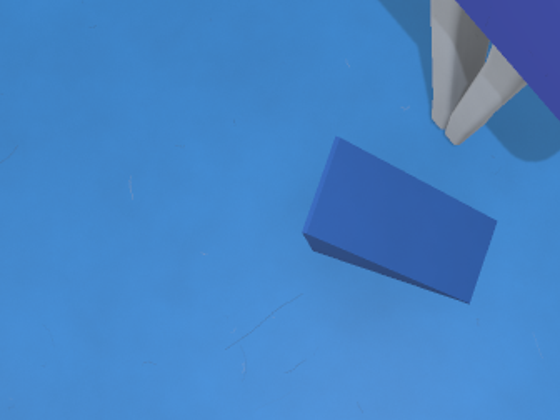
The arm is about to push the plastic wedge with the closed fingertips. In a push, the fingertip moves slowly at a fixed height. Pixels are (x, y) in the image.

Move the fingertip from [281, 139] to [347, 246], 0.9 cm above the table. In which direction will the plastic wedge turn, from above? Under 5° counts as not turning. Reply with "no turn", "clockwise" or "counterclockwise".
counterclockwise
